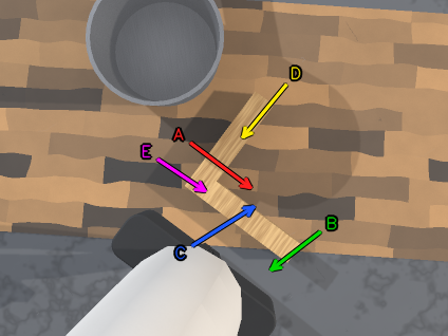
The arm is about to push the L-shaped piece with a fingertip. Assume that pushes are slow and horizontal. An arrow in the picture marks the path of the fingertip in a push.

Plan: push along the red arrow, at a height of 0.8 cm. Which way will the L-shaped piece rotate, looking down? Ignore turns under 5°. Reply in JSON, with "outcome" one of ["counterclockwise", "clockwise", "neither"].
{"outcome": "neither"}
